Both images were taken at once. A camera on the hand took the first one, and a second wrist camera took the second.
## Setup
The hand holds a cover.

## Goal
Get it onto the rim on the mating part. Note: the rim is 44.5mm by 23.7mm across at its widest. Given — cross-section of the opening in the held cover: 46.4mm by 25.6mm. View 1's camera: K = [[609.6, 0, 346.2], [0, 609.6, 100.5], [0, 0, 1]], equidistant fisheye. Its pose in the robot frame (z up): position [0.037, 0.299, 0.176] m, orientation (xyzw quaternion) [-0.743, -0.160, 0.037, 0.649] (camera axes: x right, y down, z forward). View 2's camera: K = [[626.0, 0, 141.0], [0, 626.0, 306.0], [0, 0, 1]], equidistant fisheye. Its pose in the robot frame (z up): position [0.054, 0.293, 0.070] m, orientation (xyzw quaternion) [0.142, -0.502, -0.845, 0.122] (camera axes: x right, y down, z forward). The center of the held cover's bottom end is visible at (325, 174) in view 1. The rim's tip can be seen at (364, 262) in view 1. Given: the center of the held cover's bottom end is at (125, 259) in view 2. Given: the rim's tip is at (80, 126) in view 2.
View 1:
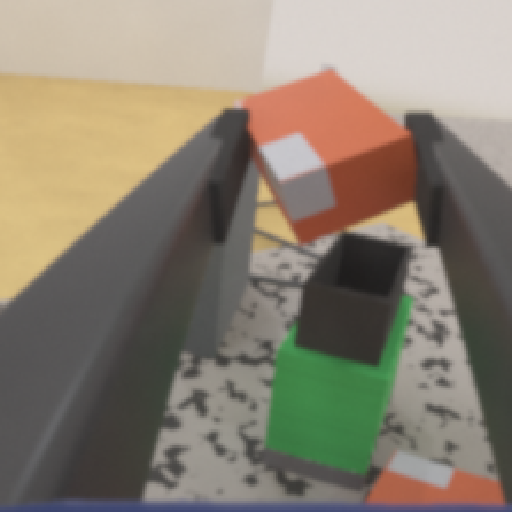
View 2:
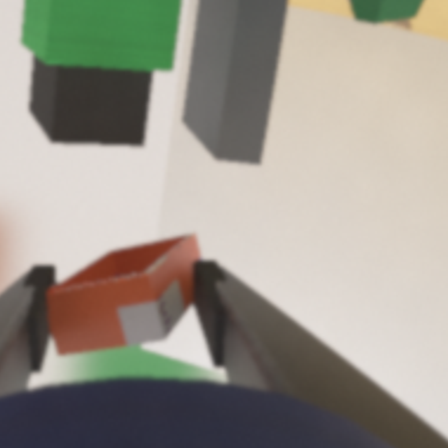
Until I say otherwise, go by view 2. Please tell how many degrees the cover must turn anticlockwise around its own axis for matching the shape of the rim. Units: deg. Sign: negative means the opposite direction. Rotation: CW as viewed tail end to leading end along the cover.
-33.9

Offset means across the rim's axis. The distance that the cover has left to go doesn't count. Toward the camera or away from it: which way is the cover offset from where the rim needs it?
Toward

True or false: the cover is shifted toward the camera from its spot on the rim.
True

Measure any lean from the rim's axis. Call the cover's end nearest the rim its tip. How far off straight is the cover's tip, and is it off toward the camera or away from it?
14.9°, away from the camera

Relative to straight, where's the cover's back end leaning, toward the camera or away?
It's leaning toward the camera.

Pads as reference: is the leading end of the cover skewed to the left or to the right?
left

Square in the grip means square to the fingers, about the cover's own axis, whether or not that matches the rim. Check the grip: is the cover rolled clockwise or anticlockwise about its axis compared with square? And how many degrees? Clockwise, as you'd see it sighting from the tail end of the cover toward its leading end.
19.7° anticlockwise

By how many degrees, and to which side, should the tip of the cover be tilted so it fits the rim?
20.6° to the right
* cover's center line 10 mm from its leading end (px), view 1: (316, 138)
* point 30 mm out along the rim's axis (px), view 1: (381, 164)
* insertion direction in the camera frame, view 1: [-0.15, 0.98, 0.16]
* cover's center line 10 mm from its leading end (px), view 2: (134, 295)
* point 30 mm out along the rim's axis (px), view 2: (71, 226)
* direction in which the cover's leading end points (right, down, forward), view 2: [-0.25, -0.94, -0.23]
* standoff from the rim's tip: 31 mm
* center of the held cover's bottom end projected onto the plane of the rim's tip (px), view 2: (138, 147)
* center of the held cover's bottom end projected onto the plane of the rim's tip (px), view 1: (308, 286)

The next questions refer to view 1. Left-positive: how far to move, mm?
-14 mm

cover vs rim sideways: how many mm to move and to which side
14 mm, right
